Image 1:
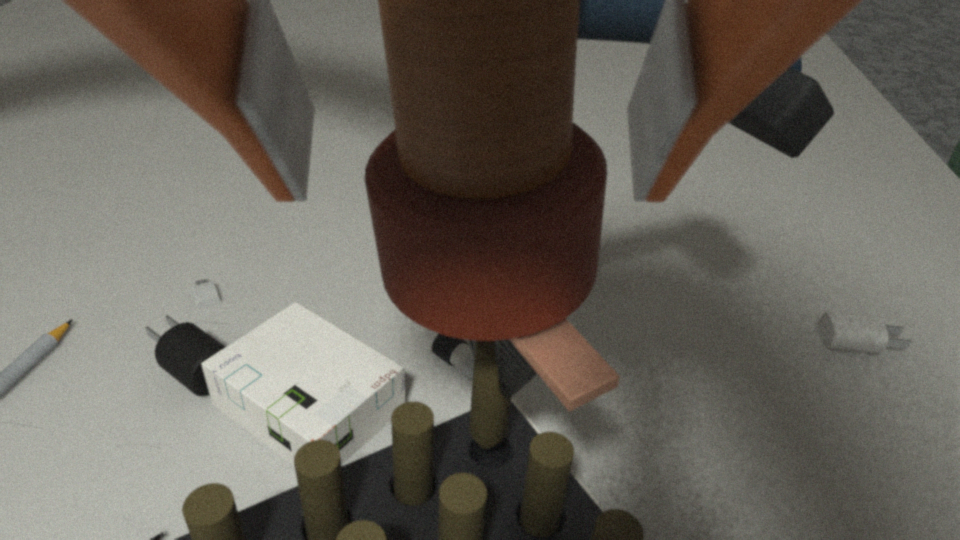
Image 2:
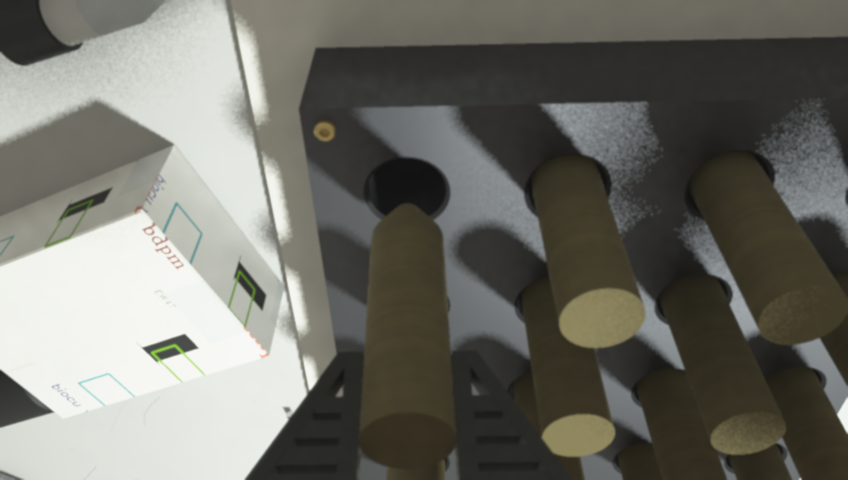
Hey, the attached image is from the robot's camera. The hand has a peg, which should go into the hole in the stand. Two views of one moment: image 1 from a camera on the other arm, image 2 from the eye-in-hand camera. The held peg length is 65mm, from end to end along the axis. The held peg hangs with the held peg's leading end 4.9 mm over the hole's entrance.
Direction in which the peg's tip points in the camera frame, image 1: [-0.06, 0.78, 0.62]
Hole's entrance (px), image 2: (407, 193)
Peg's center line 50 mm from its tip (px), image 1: (494, 367)

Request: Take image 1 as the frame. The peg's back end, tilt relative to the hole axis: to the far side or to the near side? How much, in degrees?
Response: Near side, 1°

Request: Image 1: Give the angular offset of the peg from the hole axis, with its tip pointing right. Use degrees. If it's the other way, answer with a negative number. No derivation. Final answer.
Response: -1
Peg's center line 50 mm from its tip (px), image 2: (407, 373)
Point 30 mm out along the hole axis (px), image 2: (404, 275)
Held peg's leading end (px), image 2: (407, 213)
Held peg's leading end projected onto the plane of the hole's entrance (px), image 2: (407, 201)
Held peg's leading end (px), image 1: (486, 443)
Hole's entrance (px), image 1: (490, 447)
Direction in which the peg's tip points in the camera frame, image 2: [-0.02, -0.64, 0.77]
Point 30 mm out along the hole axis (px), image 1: (494, 404)

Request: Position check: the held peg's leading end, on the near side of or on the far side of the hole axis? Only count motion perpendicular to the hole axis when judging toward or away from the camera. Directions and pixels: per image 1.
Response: Near side

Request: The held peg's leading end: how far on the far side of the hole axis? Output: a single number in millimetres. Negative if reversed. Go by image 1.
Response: -1.6
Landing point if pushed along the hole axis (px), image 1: (485, 450)

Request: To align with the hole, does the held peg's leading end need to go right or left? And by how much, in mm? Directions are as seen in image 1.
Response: Right, 2.1 mm

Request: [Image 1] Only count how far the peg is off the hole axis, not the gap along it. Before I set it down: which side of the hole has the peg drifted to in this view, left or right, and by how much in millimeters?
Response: Left, 2.1 millimeters

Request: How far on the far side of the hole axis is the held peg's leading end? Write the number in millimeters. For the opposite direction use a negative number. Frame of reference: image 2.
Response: 2.7
